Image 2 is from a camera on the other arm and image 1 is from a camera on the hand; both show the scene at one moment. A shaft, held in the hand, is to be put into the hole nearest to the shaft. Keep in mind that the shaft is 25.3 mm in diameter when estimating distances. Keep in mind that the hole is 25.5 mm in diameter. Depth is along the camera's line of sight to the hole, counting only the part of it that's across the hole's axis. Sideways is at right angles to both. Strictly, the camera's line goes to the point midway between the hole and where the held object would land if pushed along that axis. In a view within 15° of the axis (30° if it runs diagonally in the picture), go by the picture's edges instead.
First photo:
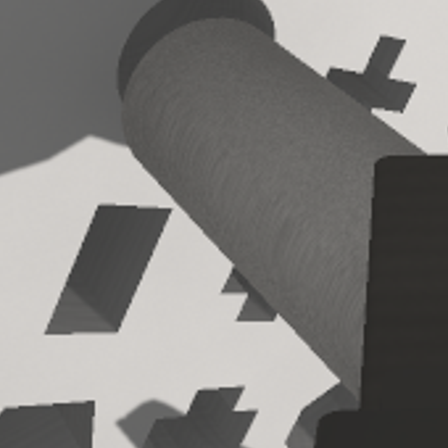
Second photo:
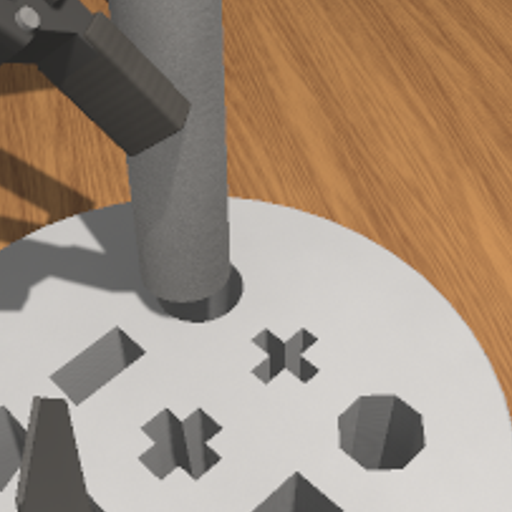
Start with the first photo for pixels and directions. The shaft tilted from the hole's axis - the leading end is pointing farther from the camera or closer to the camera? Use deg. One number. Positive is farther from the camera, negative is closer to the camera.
6.9
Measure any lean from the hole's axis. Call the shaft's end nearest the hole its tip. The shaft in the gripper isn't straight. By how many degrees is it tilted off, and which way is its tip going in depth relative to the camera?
6.9°, tip away from the camera
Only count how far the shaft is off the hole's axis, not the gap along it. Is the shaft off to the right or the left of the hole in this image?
The left
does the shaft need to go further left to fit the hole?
no
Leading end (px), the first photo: [207, 102]
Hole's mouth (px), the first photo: [199, 60]
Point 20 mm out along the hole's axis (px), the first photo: [268, 131]
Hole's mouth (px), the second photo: [199, 287]
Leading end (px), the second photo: [185, 271]
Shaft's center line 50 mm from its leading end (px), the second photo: [173, 117]
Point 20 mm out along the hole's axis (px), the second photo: [193, 240]
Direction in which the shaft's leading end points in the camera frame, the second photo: [0.02, 0.73, 0.68]
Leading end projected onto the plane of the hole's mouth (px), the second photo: [188, 289]
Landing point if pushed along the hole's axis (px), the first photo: [181, 74]
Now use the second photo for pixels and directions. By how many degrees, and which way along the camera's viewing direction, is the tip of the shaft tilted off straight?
7.2° toward the camera
